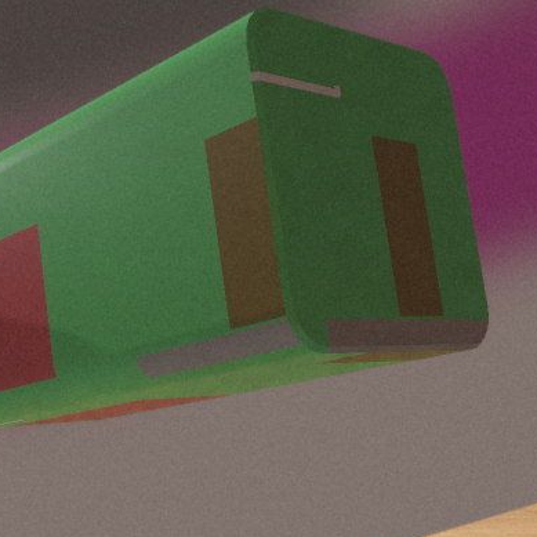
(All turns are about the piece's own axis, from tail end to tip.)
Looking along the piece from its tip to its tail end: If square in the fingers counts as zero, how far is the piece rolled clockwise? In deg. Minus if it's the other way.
+6
